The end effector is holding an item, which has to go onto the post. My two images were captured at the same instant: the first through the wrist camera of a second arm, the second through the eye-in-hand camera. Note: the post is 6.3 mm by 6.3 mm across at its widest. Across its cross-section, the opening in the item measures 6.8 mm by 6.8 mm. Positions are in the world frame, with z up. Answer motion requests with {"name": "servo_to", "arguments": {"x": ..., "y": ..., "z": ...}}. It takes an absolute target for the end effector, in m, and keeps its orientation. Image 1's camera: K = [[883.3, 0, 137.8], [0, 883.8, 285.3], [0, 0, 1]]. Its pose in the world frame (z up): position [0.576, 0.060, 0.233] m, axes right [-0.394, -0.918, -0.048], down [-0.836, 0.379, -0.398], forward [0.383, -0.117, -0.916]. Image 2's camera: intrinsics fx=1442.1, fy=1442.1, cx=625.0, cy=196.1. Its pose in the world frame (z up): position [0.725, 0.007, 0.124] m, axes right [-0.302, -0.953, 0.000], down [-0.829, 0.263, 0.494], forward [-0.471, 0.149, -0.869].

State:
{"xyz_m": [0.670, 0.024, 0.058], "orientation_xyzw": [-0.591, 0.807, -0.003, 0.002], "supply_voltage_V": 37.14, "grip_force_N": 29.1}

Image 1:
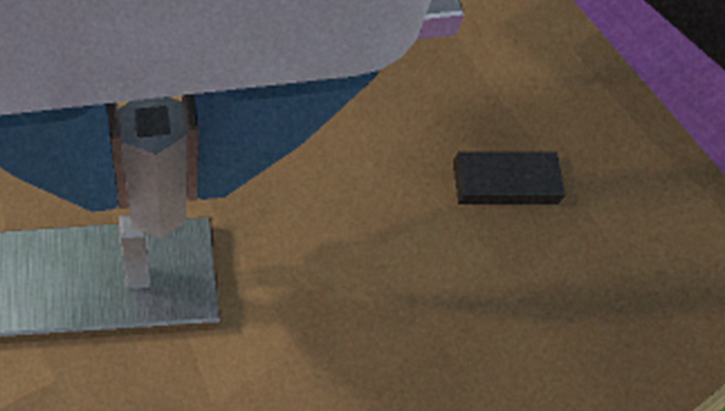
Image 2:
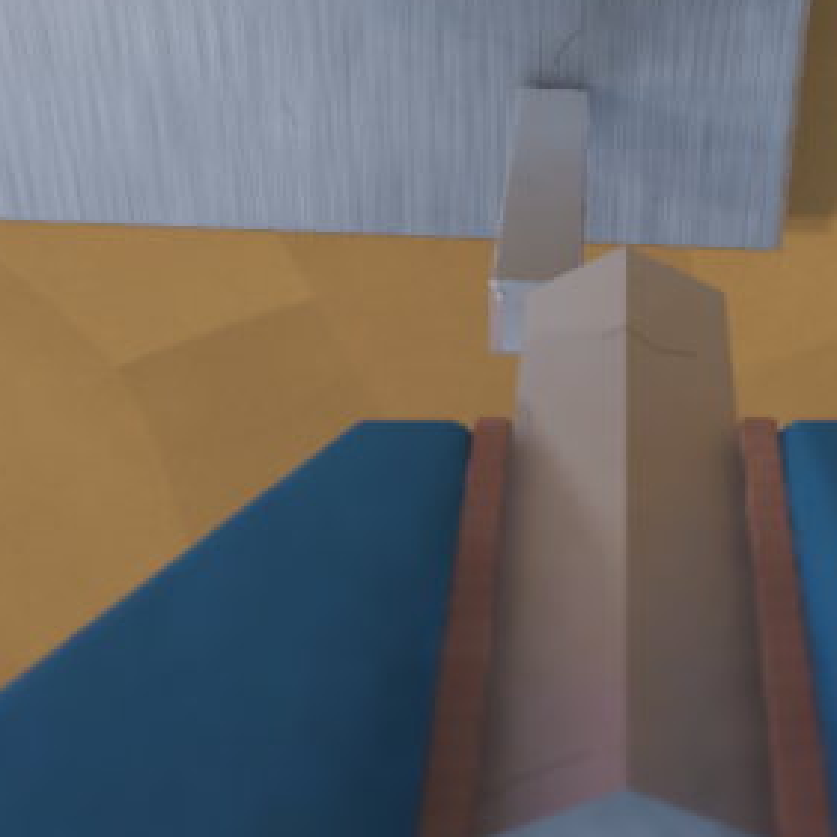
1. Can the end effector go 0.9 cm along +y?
{"name": "servo_to", "arguments": {"x": 0.670, "y": 0.033, "z": 0.058}}

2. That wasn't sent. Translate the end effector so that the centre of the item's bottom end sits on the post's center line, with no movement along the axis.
{"name": "servo_to", "arguments": {"x": 0.671, "y": 0.031, "z": 0.058}}
